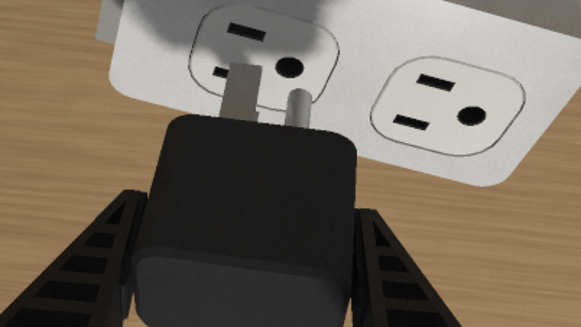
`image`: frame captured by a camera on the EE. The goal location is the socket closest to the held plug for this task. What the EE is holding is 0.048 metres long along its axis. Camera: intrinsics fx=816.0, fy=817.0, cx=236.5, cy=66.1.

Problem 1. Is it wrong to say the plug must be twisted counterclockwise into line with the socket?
Yes

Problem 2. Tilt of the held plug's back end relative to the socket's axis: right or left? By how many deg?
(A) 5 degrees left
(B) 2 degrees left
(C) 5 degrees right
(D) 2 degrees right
B

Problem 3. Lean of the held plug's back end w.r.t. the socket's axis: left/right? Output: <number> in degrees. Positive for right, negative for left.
-2

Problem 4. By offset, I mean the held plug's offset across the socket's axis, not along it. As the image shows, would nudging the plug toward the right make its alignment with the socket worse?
Yes

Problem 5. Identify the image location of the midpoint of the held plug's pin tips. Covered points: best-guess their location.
(270, 91)

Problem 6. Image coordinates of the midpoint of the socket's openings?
(262, 60)

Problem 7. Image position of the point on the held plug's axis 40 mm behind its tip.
(244, 263)

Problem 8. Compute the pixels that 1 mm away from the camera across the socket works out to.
3.6

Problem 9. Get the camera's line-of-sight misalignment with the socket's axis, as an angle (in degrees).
43 degrees

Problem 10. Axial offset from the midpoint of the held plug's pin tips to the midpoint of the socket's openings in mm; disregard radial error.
9.0 mm

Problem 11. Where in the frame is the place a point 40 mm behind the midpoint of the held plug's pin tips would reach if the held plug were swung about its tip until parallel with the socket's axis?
(252, 264)

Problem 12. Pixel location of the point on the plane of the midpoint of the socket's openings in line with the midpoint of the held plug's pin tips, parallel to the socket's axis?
(274, 61)

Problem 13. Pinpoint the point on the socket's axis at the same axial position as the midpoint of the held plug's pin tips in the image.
(258, 91)
